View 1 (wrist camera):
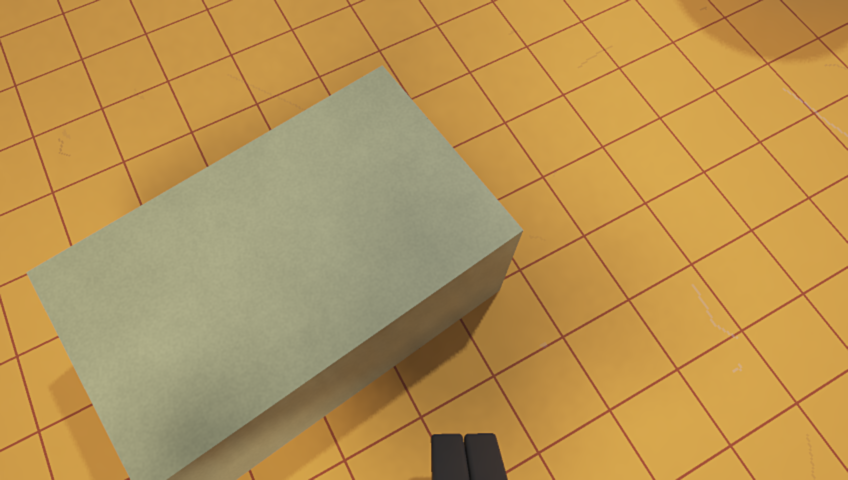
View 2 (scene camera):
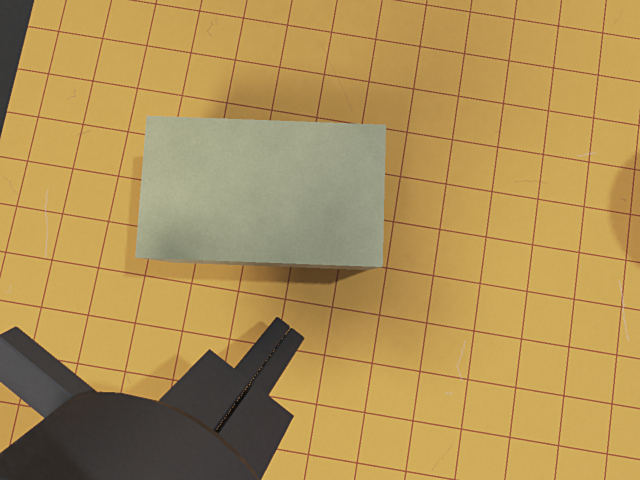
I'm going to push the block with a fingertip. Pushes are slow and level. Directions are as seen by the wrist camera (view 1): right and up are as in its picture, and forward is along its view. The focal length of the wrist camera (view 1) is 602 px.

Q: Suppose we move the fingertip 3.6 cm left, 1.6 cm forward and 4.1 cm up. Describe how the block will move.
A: It slides, and turns counterclockwise by about 5° (seen from above).

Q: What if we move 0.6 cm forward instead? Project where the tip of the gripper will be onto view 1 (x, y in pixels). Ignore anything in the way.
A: [461, 440]

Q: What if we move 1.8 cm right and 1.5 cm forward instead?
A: [525, 430]

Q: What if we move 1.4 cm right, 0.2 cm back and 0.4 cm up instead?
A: [519, 435]

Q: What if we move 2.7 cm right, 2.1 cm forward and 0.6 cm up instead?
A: [553, 401]
